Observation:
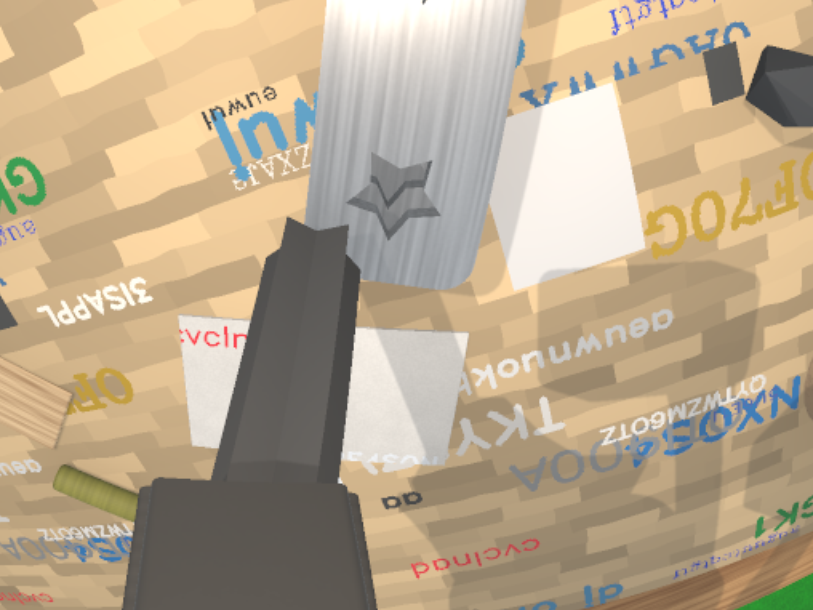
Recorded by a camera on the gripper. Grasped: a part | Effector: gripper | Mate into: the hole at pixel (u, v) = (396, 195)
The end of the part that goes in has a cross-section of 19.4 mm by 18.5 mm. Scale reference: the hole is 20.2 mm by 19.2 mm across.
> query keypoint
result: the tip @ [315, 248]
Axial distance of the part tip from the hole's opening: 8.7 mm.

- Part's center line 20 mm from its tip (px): [302, 321]
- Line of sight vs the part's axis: 42 deg
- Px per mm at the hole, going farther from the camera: 4.5
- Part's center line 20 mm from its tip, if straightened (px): [304, 300]
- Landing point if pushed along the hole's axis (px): [318, 229]
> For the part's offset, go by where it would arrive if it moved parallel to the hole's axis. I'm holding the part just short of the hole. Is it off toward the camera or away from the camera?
It's off away from the camera.
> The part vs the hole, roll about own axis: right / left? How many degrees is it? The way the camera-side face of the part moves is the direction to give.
0 deg
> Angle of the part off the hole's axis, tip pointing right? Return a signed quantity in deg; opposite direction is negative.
0
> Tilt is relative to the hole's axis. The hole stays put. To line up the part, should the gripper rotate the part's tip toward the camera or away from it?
Rotate the tip 14° away from the camera.
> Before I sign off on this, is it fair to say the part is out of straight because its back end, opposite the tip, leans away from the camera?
Yes
